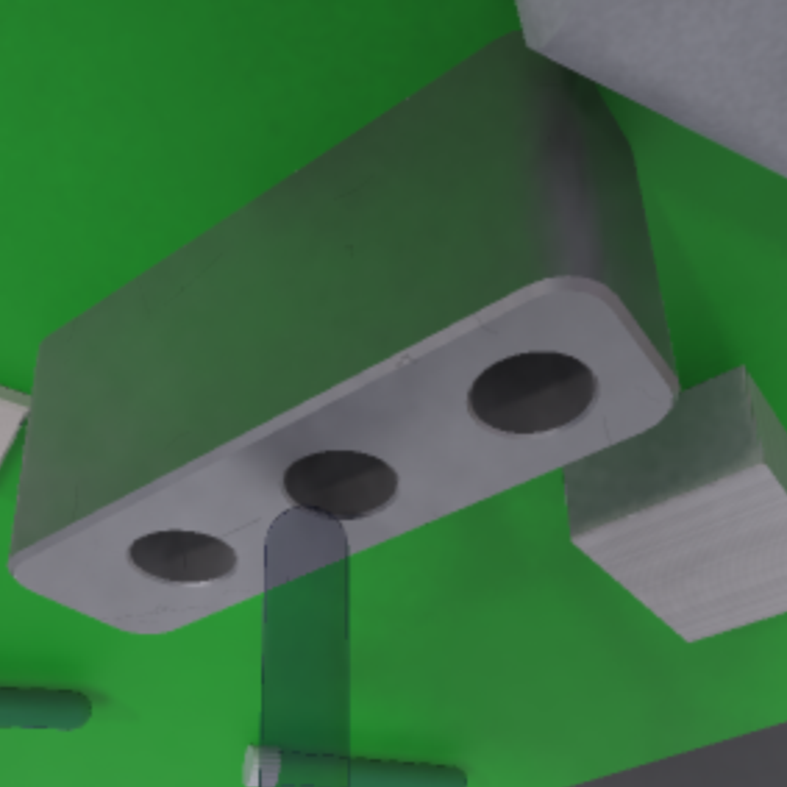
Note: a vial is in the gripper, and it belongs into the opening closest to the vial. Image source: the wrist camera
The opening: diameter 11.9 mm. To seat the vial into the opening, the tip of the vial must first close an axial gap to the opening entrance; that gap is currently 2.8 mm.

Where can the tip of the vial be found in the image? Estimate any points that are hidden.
(307, 509)
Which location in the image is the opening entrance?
(340, 487)
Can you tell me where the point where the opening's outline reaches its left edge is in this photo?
(283, 486)
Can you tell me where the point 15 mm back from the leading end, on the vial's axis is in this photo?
(305, 647)
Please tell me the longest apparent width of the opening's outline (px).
113
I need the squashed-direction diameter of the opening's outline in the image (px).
65
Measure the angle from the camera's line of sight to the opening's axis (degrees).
55
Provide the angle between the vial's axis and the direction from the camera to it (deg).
64
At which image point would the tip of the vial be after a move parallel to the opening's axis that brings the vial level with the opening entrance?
(307, 487)
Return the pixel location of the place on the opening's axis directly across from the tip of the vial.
(341, 508)
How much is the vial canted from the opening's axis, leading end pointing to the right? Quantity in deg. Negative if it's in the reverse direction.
1
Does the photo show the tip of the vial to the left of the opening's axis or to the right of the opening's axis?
left
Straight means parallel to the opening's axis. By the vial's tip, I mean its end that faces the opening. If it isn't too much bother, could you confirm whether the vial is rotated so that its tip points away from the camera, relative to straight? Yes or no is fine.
No
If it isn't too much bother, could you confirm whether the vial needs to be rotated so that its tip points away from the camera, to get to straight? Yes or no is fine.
Yes
